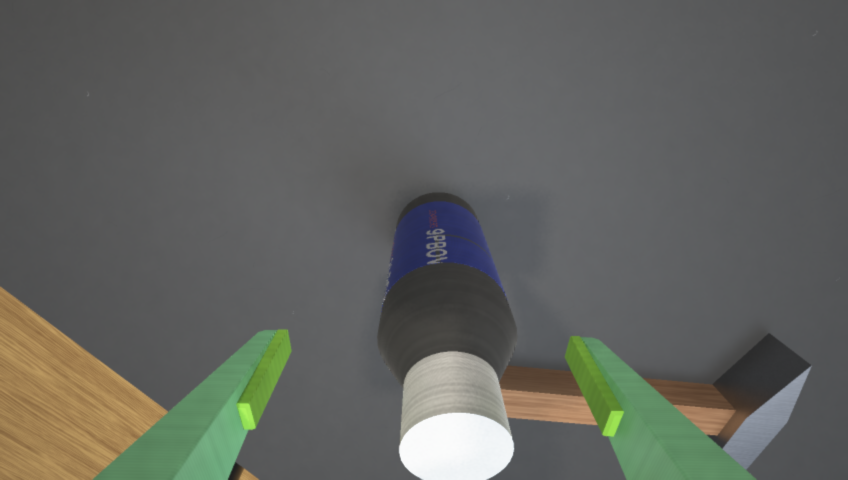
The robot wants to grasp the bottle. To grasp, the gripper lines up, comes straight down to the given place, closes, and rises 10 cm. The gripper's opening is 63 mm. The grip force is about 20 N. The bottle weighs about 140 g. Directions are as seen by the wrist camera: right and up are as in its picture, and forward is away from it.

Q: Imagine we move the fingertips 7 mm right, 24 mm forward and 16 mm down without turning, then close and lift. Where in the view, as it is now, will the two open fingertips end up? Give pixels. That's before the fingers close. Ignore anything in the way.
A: [346, 370] and [558, 374]

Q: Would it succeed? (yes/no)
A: yes

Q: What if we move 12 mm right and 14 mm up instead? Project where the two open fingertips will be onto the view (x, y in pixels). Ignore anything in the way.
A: [345, 276] and [620, 283]
